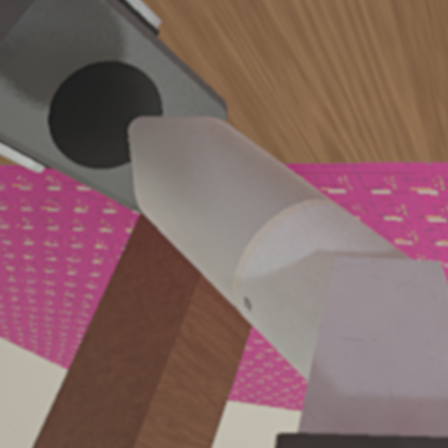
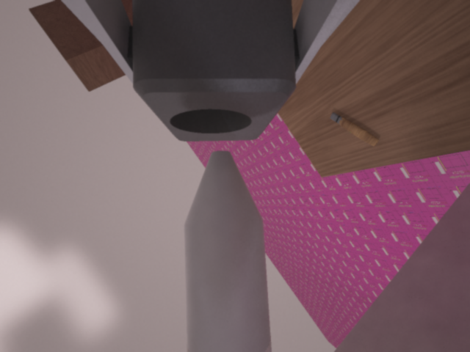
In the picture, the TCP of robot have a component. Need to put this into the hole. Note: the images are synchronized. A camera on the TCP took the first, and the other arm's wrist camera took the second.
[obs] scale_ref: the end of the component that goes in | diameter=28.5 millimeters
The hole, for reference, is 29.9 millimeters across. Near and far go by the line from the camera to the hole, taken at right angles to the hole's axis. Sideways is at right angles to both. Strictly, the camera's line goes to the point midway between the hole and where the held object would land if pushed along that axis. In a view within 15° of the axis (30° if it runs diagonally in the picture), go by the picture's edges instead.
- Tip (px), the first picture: [142, 130]
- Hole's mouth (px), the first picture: [109, 117]
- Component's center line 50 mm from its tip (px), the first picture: [254, 227]
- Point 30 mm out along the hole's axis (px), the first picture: [169, 173]
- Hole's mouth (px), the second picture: [211, 123]
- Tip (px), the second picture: [220, 152]
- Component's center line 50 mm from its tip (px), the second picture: [227, 291]
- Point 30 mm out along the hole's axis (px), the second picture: [213, 204]
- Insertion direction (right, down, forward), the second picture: [-0.03, -1.00, 0.06]
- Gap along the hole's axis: 10.8 mm
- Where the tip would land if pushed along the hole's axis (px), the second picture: [220, 124]
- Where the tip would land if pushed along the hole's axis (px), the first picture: [121, 111]
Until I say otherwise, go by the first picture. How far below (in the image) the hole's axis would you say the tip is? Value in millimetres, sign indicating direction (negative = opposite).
-3.3
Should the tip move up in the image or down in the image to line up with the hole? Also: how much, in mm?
Down, 3.3 mm
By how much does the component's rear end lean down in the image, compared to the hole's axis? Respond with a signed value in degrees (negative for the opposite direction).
-0.4
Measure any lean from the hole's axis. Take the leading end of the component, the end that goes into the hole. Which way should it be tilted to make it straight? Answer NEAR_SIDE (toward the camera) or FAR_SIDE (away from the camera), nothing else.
NEAR_SIDE
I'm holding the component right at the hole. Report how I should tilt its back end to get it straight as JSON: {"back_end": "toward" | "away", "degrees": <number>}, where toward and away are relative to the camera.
{"back_end": "away", "degrees": 3.1}
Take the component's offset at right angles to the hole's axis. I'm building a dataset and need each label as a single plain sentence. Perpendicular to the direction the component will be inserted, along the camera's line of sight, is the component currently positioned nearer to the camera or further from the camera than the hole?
It is positioned further from the camera.
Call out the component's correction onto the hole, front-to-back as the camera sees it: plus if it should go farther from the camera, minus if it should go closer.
-1.3 mm
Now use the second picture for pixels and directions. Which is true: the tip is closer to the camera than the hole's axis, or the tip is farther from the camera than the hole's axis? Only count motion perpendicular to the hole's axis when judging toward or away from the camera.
Farther
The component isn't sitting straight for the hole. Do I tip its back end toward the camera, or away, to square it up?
Away
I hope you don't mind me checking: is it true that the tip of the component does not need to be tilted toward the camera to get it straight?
No
